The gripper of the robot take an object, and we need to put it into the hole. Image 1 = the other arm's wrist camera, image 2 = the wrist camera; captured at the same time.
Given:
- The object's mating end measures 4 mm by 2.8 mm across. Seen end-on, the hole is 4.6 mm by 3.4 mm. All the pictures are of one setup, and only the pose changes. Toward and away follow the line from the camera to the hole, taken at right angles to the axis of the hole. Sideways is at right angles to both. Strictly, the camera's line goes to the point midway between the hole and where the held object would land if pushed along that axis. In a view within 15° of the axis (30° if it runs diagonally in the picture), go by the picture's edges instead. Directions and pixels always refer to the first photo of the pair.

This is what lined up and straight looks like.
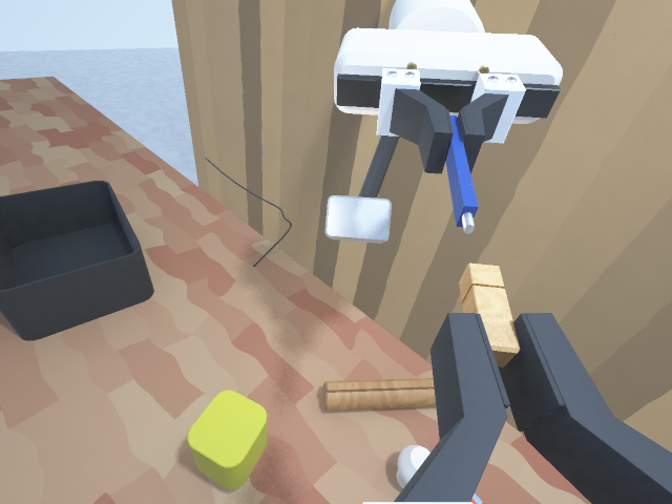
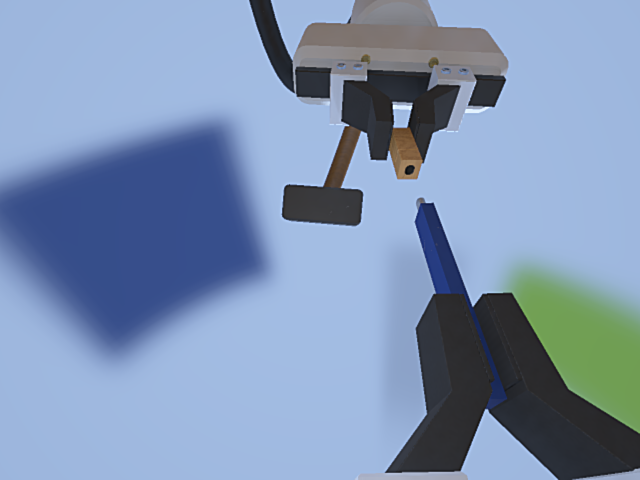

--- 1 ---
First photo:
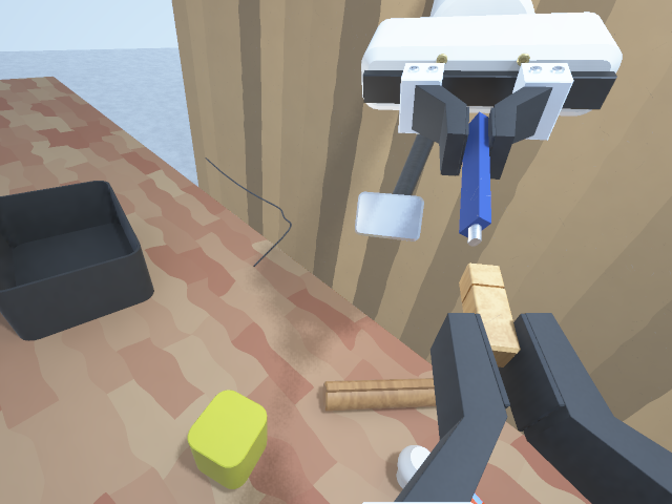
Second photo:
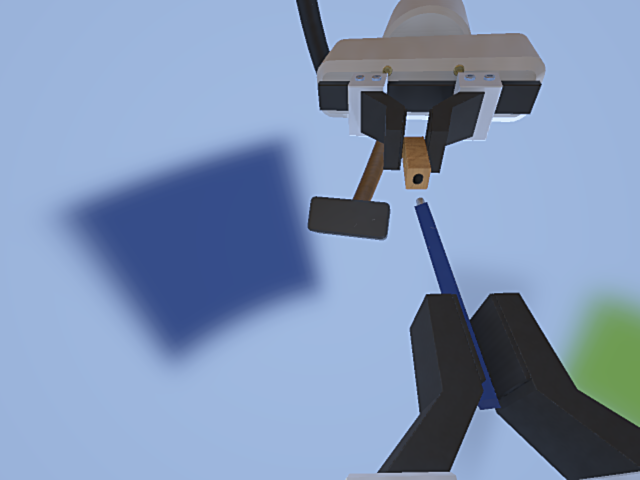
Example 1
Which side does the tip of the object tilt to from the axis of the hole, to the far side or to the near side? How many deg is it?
0°
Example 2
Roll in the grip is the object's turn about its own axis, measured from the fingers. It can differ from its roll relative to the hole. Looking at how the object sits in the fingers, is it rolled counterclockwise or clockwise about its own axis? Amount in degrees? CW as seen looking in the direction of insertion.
28° counterclockwise
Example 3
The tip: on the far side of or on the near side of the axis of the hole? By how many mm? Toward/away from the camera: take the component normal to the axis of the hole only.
2 mm to the near side
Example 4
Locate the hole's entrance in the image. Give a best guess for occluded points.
(478, 275)
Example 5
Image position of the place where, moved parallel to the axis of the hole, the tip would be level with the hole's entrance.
(480, 271)
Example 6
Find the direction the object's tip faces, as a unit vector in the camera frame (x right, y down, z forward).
[-0.26, 0.76, -0.59]

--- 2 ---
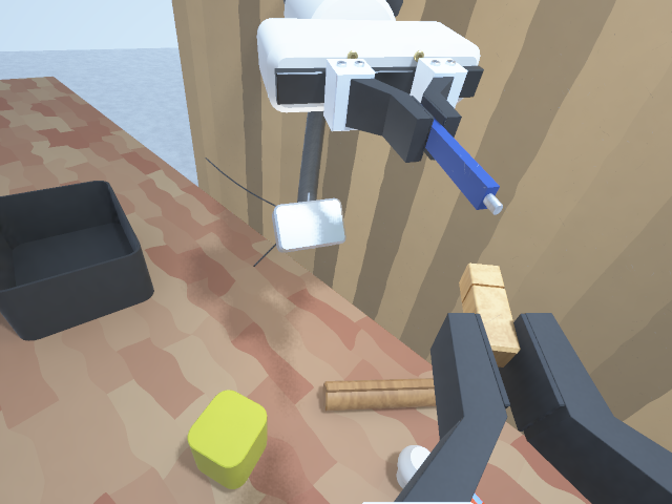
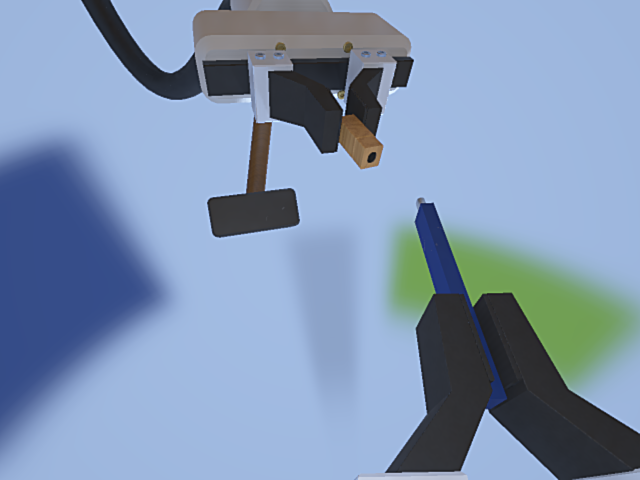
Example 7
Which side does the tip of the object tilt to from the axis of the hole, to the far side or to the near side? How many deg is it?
11° to the far side
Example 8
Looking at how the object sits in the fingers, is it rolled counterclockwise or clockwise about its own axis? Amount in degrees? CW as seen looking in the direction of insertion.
0°
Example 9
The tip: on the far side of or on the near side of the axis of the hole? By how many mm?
1 mm to the near side
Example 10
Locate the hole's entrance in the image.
(478, 275)
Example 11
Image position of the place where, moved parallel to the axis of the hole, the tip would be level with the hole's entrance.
(514, 267)
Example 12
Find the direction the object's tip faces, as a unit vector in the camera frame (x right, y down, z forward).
[0.26, 0.73, -0.64]

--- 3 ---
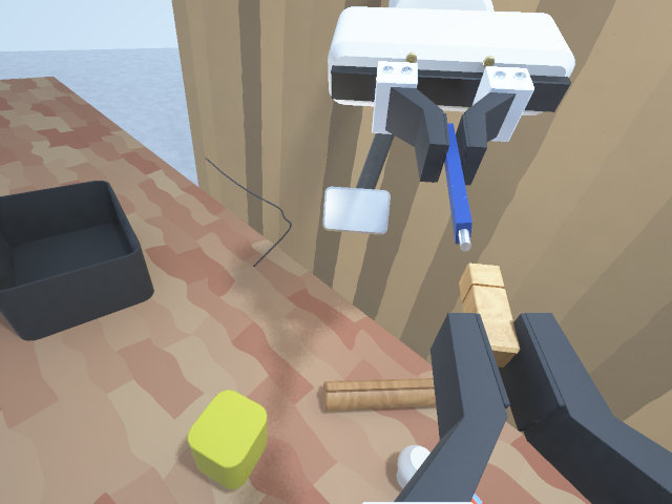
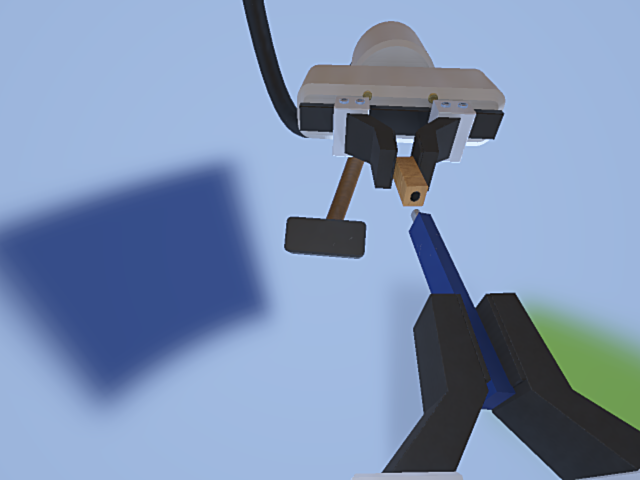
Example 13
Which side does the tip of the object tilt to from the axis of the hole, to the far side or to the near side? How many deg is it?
0°
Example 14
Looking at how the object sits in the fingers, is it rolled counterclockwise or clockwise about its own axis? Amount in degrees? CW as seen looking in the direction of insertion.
13° clockwise
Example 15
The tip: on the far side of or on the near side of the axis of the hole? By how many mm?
1 mm to the near side
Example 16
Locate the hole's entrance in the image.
(478, 275)
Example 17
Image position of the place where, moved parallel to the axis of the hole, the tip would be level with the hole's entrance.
(470, 273)
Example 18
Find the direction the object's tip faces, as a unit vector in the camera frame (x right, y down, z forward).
[-0.14, 0.74, -0.66]
